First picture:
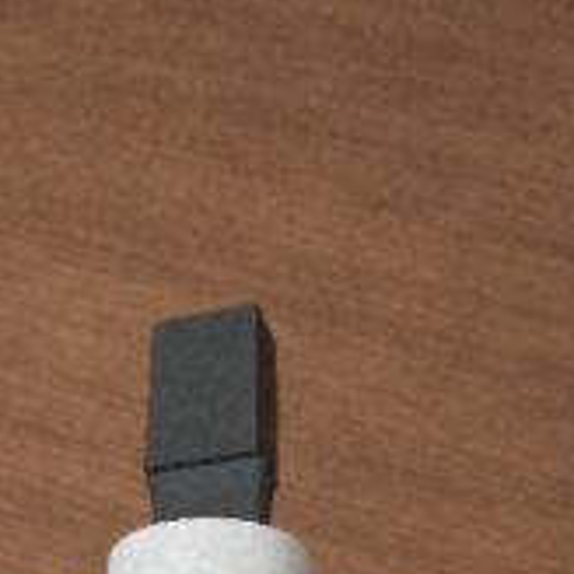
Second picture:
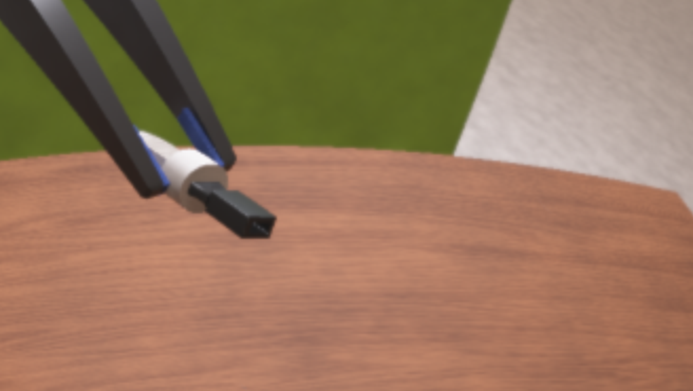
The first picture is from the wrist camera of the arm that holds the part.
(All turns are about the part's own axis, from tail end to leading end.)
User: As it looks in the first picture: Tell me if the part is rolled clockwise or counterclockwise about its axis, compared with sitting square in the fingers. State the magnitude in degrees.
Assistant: 19° counterclockwise
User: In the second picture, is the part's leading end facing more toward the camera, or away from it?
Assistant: Toward
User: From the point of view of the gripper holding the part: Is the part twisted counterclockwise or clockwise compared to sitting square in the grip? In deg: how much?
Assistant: 19° counterclockwise
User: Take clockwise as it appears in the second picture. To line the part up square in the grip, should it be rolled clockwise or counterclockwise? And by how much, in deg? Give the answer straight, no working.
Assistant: 19° counterclockwise
